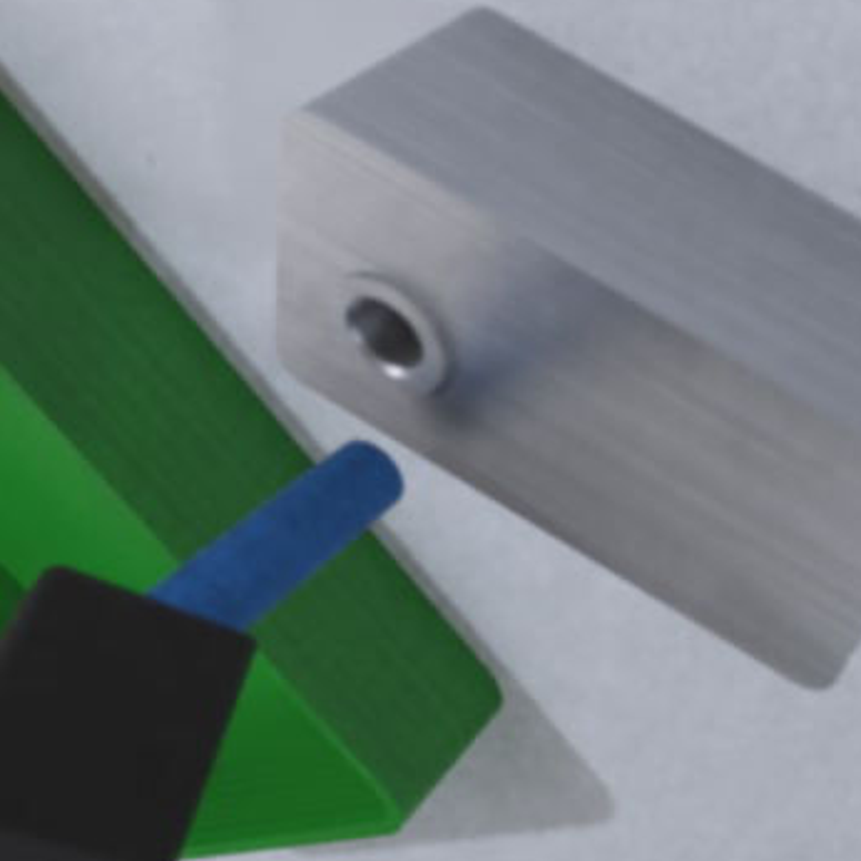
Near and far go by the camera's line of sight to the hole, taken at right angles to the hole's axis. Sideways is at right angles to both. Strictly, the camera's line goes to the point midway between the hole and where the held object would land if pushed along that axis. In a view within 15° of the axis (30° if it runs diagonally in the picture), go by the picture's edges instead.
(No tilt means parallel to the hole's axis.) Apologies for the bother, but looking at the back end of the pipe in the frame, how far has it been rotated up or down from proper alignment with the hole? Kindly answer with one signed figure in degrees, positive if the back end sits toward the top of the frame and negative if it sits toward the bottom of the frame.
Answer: +3.0°
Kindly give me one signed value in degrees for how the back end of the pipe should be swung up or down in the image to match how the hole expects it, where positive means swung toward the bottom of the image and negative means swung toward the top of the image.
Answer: +3.0°
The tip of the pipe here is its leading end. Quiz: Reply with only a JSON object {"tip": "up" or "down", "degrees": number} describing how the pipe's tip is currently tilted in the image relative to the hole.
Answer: {"tip": "down", "degrees": 3.0}
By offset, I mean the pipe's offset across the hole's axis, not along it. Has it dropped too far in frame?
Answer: Yes
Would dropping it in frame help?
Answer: No
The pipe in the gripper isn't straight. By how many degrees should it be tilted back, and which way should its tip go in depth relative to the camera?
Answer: 7.9°, tip toward the camera
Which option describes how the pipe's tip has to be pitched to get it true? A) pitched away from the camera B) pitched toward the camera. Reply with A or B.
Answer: B
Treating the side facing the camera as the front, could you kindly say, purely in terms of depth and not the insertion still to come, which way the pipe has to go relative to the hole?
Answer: Toward the front
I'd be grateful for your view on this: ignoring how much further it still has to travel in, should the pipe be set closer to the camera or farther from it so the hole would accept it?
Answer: closer
